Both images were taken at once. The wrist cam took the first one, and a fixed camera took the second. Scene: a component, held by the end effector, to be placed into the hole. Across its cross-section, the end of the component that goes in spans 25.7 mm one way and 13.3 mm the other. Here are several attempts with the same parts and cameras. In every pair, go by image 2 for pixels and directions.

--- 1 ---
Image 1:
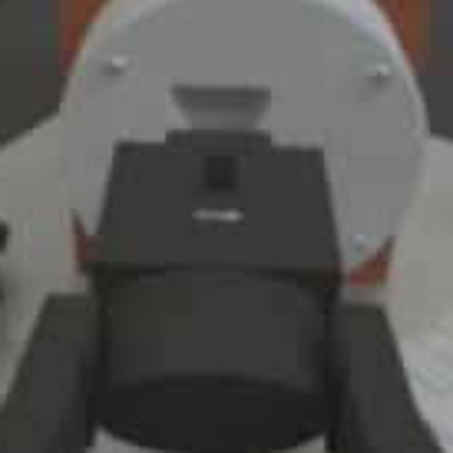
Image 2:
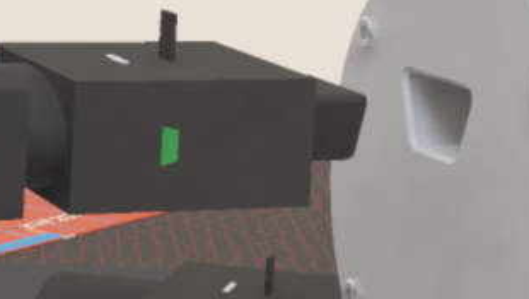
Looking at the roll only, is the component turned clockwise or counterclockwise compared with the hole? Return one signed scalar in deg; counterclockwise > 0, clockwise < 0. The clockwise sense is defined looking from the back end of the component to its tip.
0

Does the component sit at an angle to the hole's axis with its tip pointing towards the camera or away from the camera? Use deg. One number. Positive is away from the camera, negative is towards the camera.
0

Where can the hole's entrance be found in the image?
[434, 116]

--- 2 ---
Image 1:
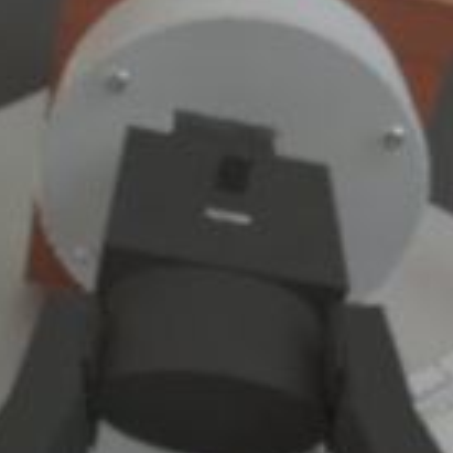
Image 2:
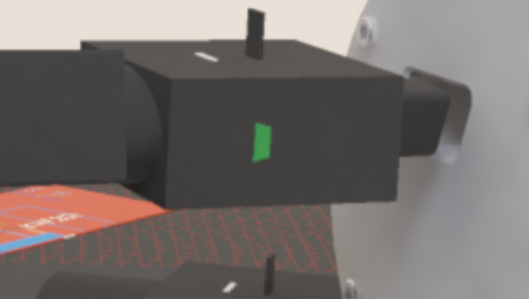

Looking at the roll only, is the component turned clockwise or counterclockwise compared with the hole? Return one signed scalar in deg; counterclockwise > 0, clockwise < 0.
0

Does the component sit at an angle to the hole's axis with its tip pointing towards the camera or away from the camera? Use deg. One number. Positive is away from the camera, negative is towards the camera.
0

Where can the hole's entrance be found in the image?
[434, 116]

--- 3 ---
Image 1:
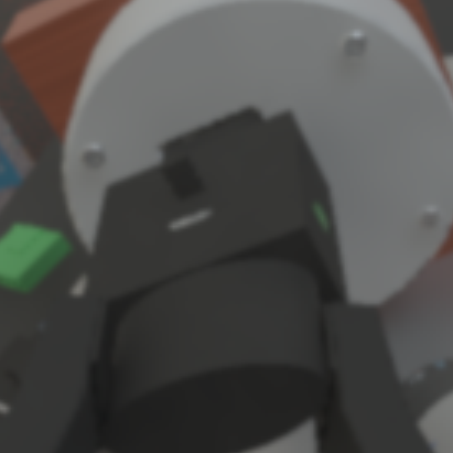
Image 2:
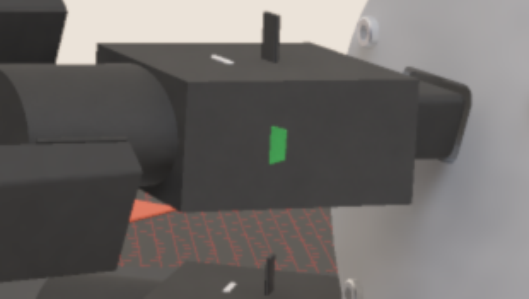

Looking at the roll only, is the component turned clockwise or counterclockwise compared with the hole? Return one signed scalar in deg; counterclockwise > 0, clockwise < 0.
0

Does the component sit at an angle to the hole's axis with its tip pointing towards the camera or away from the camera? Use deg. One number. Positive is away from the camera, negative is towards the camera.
0

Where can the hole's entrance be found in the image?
[434, 116]

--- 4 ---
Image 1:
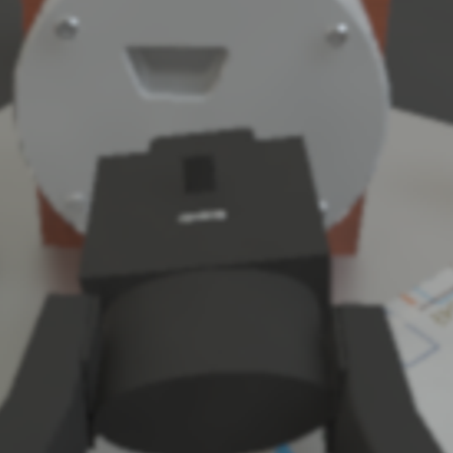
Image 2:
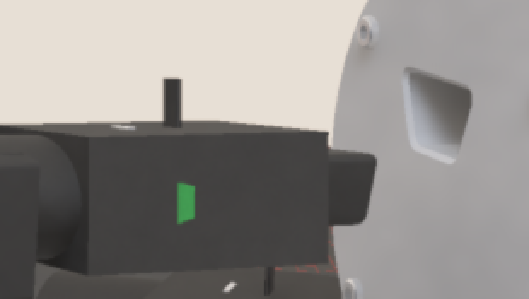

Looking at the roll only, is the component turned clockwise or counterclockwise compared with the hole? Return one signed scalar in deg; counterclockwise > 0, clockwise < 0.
7

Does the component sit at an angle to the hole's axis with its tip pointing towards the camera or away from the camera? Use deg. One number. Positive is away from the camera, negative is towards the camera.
3

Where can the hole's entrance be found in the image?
[434, 116]

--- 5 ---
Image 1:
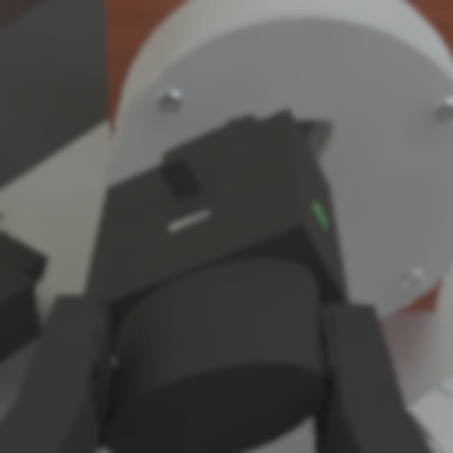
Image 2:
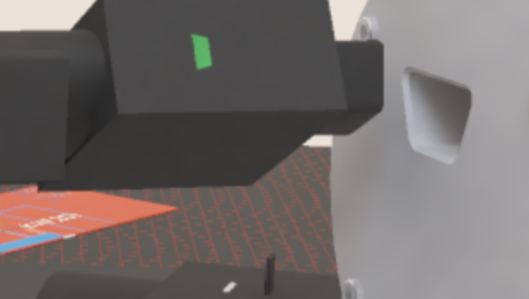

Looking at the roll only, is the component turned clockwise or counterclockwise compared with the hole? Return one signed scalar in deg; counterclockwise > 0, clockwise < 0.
29

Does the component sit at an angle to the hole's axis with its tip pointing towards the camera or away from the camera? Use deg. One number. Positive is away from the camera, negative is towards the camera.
0

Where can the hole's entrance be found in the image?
[434, 116]

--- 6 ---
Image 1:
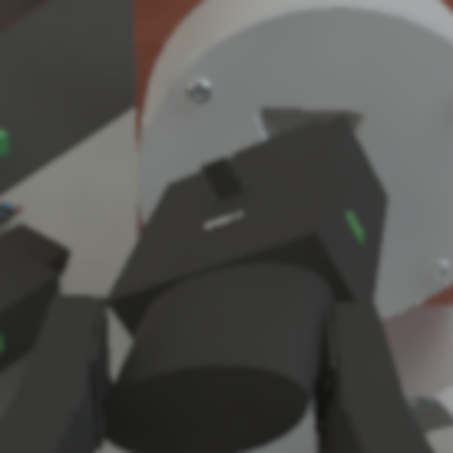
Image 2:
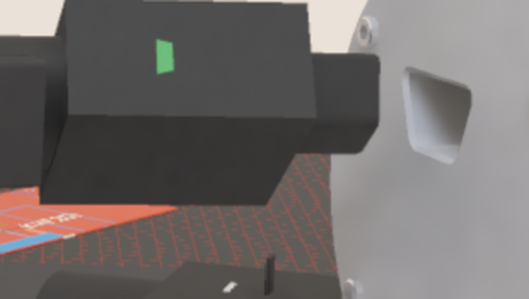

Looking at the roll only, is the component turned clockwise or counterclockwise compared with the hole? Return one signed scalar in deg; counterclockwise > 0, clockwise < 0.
32

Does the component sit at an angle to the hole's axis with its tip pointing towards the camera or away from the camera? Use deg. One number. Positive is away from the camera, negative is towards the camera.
-12

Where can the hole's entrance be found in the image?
[434, 116]
